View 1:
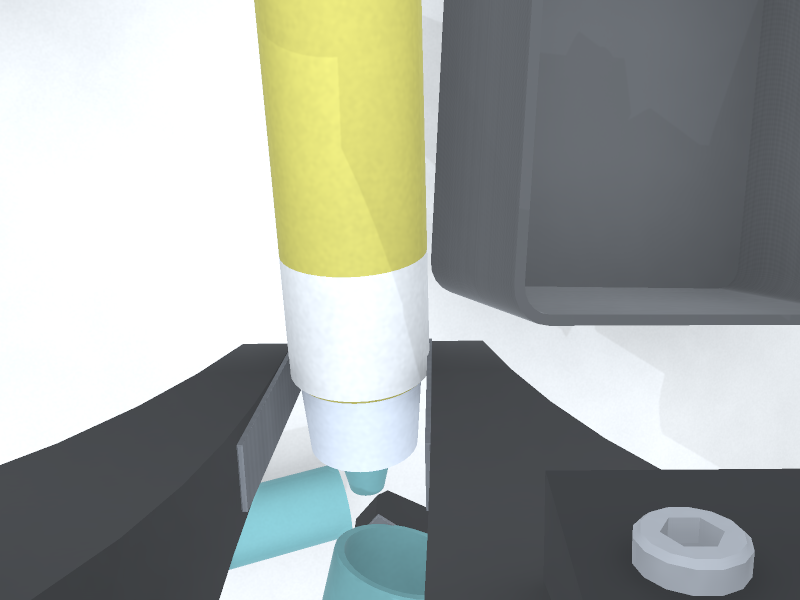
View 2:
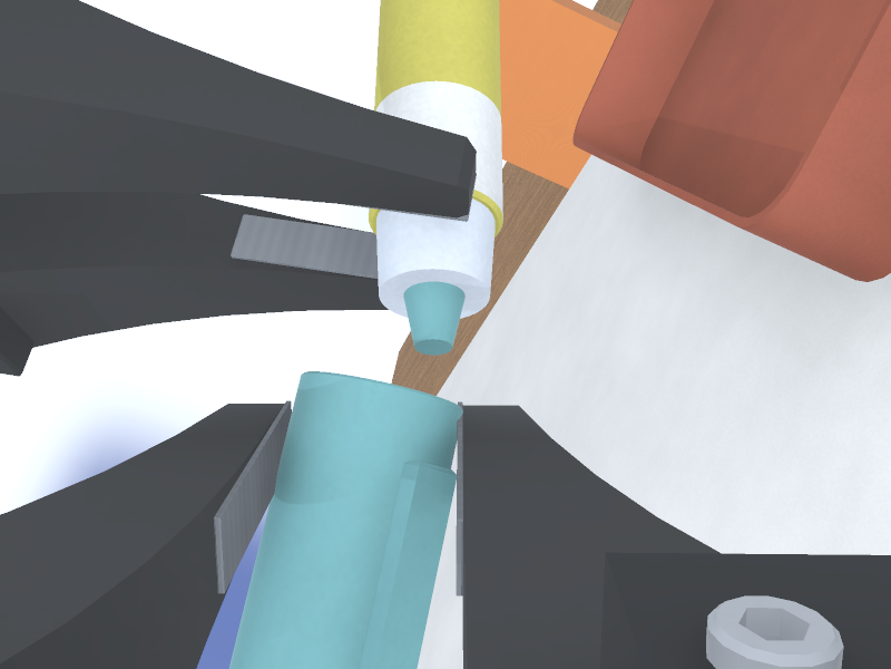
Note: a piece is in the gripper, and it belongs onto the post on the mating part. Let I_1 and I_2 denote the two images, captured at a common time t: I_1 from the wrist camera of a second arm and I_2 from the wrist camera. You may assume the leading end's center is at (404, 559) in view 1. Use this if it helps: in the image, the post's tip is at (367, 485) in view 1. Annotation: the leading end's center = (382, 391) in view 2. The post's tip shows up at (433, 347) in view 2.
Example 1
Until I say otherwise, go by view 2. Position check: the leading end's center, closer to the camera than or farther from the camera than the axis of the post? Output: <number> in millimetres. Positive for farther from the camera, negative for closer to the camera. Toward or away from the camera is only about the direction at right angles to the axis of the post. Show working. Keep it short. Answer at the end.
View 2: leading end at (382, 391), post at (433, 347)
View 1: leading end at (404, 559), post at (367, 485)
Let g be the gap along the axis, d the offset away from view 2's camera, and s the offset to the right in view 2
s ≈ -6.0 mm
In view 2 it looks 5.3 mm out along the axis: 0.91 g + 0.42 d + 0.01 s = 5.3
In view 1 it looks 4.4 mm across the axis (right is positive): -1.0 d + 0.05 s = 4.4
Solving: g = 8.1 mm, d = -4.7 mm
Final answer: -4.7

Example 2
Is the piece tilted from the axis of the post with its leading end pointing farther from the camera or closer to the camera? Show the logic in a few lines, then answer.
If it were straight, the piece would be seen about 68° from end-on
It's seen about 84° from end-on
Its rear end leans 84 - 68 = 16° farther from the camera, so its leading end points closer to the camera
Final answer: closer

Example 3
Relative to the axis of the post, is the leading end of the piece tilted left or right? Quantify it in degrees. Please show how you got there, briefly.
Leading end at (382, 391)
30 mm back along its center line: (322, 654)
If it were straight, that would be at (370, 662)
The difference has a component of 52.3 px left
At about 9.38 px/mm, that's 52.3 / 9.38 = 5.6 mm
Its rear end leans asin(5.6 / 30) = 11° that way, so its leading end points right
Final answer: right, 11°
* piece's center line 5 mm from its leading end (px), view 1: (396, 591)
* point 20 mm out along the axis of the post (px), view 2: (430, 503)
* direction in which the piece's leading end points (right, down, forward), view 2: [0.21, -0.96, 0.18]
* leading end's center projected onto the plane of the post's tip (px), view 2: (385, 329)
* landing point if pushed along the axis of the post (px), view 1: (402, 510)

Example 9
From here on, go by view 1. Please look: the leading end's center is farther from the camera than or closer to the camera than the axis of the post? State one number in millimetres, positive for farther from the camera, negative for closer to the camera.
-6.1
